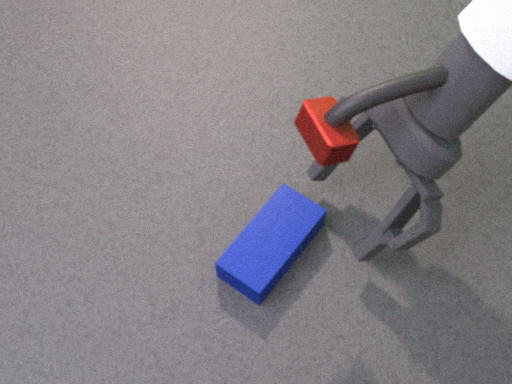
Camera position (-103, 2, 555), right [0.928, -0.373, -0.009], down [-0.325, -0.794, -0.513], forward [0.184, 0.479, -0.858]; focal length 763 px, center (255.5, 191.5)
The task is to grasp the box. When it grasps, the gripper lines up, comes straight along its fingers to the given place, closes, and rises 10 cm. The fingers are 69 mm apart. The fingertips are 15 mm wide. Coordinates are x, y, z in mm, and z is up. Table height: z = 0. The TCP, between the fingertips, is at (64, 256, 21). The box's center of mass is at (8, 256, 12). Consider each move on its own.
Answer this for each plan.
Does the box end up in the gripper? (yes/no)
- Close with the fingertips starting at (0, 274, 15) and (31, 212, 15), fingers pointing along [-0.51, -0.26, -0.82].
no
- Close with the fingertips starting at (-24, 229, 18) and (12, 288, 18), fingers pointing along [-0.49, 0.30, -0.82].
no
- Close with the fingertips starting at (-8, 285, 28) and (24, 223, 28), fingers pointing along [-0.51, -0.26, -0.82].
no
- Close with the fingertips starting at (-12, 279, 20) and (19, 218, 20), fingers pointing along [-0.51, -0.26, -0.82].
yes
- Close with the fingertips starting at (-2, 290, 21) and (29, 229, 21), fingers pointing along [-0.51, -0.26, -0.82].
yes
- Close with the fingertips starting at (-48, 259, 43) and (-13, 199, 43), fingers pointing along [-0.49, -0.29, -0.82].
no
